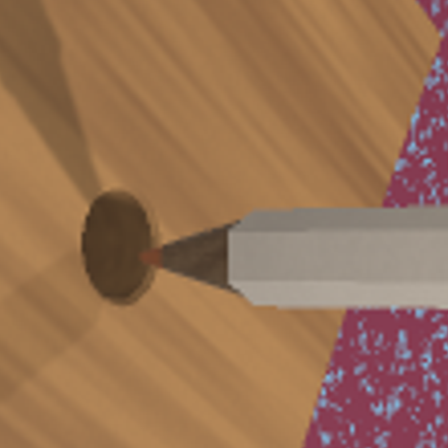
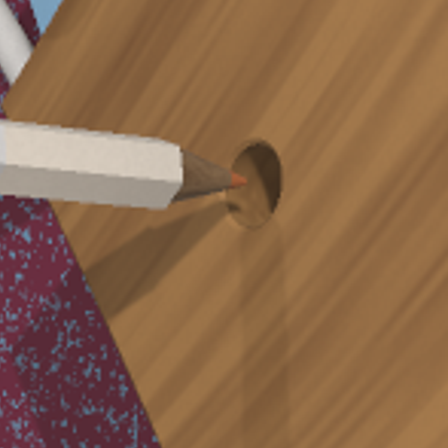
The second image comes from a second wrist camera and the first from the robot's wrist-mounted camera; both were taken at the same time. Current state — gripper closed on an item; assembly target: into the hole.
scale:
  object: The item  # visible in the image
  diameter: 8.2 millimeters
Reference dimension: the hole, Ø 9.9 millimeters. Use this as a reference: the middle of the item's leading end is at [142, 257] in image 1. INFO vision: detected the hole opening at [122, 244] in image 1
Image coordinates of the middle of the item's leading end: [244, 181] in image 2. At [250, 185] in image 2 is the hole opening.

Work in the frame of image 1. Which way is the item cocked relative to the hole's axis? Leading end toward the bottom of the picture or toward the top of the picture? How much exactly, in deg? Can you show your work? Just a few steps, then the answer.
Leading end at [142, 257]
20 mm back along its center line: [310, 257]
If it were straight, that would be at [314, 263]
The difference has a component of 5.7 px toward the top of the picture
At about 11.97 px/mm, that's 5.7 / 11.97 = 0.5 mm
Its back end leans asin(0.5 / 20) = 1° that way, so its leading end points toward the bottom of the picture
So: 1 deg down
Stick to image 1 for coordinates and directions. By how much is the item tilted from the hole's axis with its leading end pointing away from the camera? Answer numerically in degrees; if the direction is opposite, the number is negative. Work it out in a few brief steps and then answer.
Leading end at [142, 257]
20 mm back along its center line: [310, 257]
If it were straight, that would be at [314, 263]
The difference has a component of 3.9 px nearer to the camera
At about 6.89 px/mm, that's 3.9 / 6.89 = 0.6 mm
Its back end leans asin(0.6 / 20) = 2° that way, so its leading end points further from the camera
So: 2
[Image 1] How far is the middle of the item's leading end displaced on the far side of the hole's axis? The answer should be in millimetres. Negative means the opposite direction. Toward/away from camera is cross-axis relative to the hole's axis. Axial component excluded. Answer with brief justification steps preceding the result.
Image 1: leading end at [142, 257], hole at [122, 244]
Image 2: leading end at [244, 181], hole at [250, 185]
Let g be the gap along the axis, d the offset away from image 1's camera, and s the offset downward in image 1
s ≈ 1.0 mm
In image 1 it looks 1.9 mm out along the axis: 0.74 g + 0.67 d = 1.9
In image 2 it looks -0.3 mm across the axis (down is positive): -0.99 d + 0.13 s = -0.3
Solving: g = 2.2 mm, d = 0.4 mm
So: 0.4
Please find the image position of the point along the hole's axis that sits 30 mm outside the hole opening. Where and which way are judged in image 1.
[385, 253]
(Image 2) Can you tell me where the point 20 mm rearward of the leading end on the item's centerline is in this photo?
[119, 169]
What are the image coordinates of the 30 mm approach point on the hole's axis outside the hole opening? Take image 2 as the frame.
[64, 159]
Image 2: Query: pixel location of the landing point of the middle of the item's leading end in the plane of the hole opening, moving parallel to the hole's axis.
[256, 183]
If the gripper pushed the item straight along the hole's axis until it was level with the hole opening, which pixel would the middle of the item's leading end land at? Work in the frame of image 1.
[125, 256]
